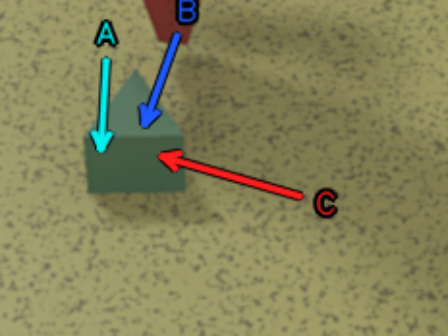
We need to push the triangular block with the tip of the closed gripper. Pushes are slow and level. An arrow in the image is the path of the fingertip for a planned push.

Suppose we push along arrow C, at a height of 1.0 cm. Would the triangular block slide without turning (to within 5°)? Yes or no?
No
